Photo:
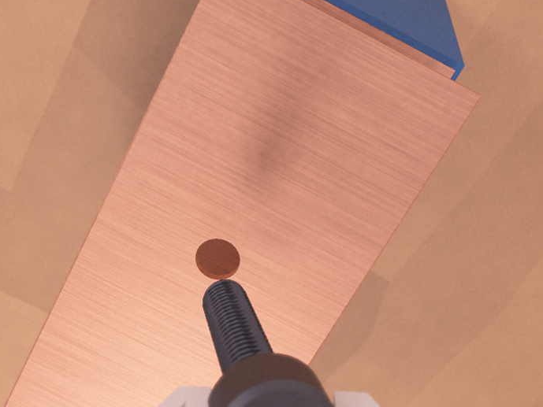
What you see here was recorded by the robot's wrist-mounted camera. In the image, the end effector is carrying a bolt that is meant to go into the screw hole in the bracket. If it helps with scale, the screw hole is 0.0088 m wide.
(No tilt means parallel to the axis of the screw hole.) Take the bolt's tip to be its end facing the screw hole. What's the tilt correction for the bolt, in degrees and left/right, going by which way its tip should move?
14° right
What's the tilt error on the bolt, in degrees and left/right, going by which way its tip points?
14° left
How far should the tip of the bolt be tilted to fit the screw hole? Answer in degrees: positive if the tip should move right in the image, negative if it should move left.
+14°
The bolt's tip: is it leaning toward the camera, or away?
away
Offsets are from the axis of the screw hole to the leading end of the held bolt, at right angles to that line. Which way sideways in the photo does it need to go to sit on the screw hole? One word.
left
